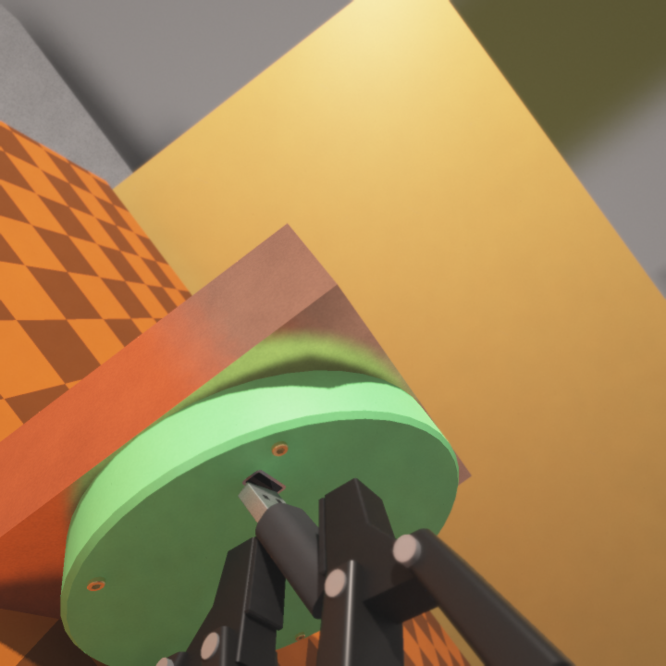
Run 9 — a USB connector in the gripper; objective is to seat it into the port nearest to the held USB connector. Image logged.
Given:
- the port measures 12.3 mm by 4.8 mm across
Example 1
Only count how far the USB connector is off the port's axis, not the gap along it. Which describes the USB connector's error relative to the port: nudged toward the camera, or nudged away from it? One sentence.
It's nudged toward the camera.
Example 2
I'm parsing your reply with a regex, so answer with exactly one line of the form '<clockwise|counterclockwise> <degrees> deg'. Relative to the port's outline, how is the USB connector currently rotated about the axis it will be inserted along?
counterclockwise 9 deg
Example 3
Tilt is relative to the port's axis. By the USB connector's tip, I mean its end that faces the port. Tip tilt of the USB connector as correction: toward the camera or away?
As correction, the tip should be tilted 9° toward the camera.
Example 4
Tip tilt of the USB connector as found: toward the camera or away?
As found, the tip is tilted 9° away from the camera.
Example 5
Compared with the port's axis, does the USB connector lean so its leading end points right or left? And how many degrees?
left, 16°
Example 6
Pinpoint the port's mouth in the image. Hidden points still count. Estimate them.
[264, 484]
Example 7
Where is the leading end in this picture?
[257, 493]
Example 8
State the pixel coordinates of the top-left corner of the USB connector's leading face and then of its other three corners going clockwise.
[246, 481], [276, 491], [267, 505], [236, 496]
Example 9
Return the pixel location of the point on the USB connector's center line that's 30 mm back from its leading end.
[320, 573]
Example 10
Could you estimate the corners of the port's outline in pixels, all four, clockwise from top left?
[244, 482], [258, 471], [283, 487], [270, 497]
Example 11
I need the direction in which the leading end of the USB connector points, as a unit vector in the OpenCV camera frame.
[-0.59, -0.32, 0.74]
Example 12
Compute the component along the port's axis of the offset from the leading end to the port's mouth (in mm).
3.3 mm
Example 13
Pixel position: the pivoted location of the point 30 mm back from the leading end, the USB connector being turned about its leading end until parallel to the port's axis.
[290, 605]
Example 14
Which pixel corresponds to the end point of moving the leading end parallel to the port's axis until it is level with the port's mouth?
[254, 484]
